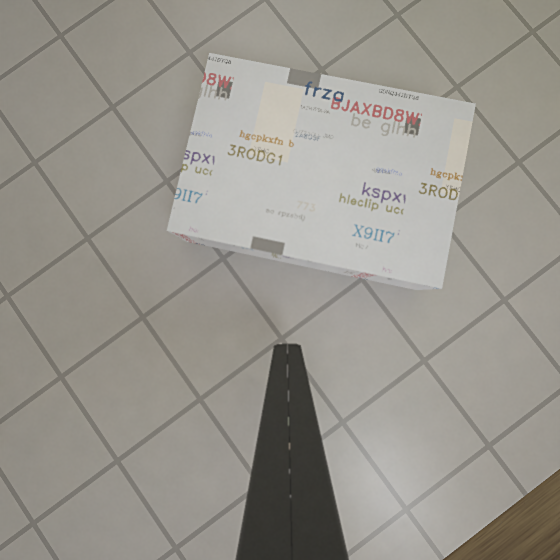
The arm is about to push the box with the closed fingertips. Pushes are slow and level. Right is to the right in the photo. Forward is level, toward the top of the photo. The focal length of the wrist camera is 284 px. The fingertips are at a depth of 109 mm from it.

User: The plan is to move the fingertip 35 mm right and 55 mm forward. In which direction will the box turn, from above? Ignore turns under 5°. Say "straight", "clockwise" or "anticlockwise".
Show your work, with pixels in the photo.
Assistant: The push goes from (287, 351) to (374, 210).
In the photo, it goes mostly up.
The center of mass is at (318, 178). Projected to the push's height, it's at (319, 174).
The push's line passes right of the center of mass.
Pushing up, right of the center of mass, turns it counterclockwise.
Answer: anticlockwise

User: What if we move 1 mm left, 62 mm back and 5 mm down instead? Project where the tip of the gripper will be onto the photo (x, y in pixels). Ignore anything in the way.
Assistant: (284, 509)

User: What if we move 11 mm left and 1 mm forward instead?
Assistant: (258, 348)
